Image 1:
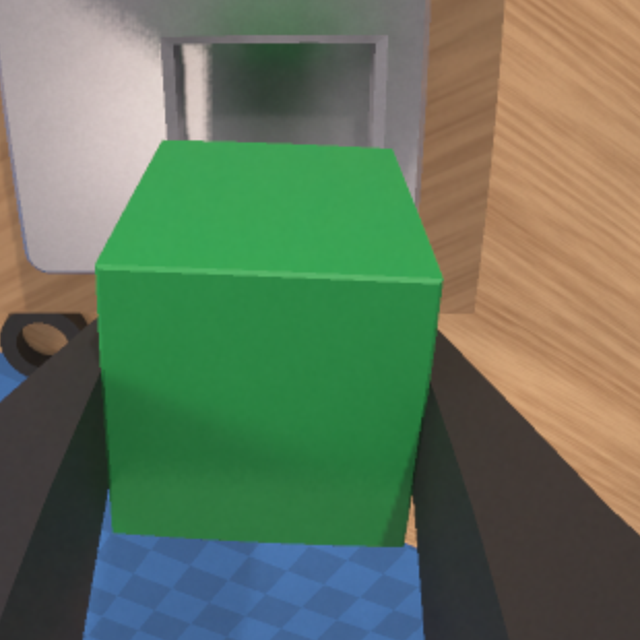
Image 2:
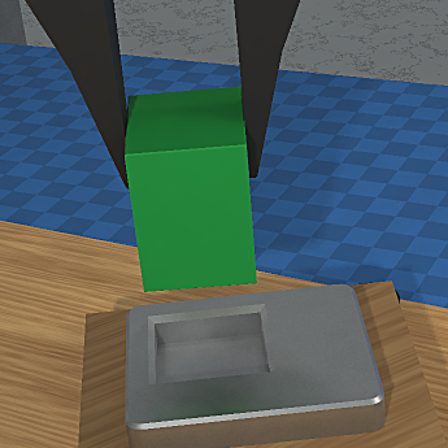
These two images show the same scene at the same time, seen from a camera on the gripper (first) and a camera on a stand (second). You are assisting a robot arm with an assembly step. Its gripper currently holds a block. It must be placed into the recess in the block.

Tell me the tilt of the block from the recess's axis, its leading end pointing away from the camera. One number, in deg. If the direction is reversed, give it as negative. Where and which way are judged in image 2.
6

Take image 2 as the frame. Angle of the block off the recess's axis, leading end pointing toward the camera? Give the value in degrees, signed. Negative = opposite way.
-6

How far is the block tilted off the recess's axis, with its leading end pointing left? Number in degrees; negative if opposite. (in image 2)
0

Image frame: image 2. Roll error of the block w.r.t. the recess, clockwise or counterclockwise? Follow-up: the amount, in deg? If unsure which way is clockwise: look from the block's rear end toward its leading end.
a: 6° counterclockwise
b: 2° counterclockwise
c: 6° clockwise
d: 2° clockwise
d

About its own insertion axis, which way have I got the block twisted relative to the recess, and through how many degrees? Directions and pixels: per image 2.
Clockwise, through 2 degrees.

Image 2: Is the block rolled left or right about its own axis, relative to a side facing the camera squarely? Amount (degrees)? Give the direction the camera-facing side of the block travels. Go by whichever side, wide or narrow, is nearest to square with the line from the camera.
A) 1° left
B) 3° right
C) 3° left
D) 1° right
C

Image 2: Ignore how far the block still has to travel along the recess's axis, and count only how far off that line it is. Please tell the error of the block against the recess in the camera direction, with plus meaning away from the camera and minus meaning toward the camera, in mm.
+8 mm

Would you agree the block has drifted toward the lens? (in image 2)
No
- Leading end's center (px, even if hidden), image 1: (273, 249)
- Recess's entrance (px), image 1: (275, 140)
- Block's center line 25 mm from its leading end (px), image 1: (269, 318)
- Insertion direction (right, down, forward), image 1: [0.05, -0.52, 0.85]
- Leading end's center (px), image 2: (199, 255)
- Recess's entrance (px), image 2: (209, 342)
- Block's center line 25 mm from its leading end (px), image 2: (192, 190)
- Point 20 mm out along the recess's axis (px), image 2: (203, 291)
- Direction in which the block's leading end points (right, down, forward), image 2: [0.09, 0.79, 0.61]
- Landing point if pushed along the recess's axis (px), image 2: (208, 330)
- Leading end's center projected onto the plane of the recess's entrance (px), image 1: (275, 177)

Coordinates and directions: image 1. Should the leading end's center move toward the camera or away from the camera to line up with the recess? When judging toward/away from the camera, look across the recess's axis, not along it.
Toward

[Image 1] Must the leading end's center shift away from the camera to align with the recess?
No

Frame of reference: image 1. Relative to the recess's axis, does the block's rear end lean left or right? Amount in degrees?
1° left
